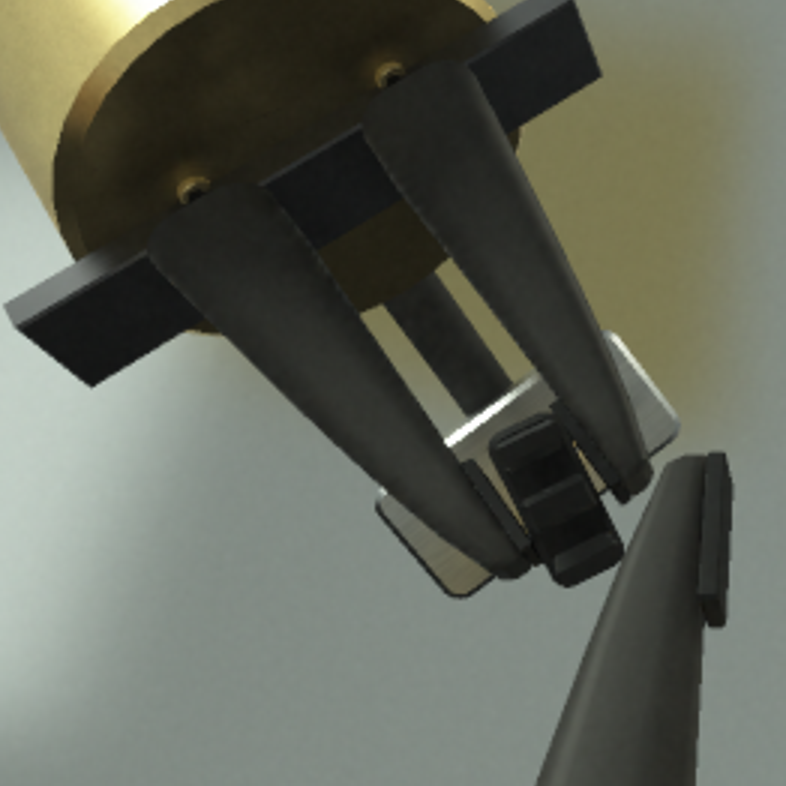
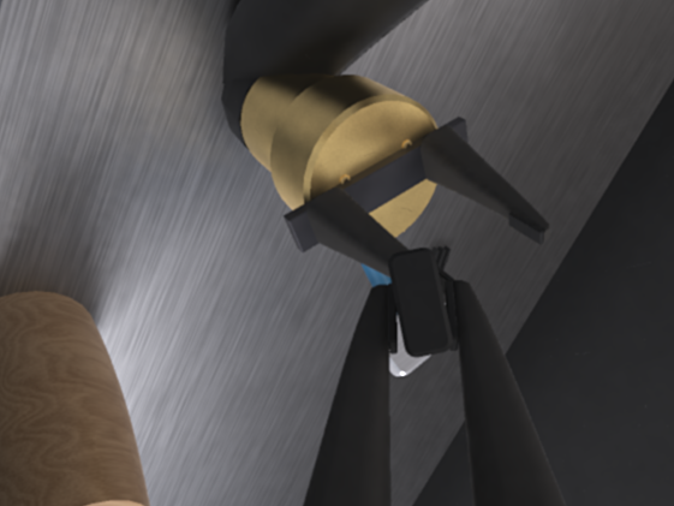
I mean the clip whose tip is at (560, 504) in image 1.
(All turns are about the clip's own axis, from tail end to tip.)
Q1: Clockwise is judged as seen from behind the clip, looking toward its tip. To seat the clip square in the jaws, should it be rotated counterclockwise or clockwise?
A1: clockwise
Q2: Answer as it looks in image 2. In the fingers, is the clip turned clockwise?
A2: no
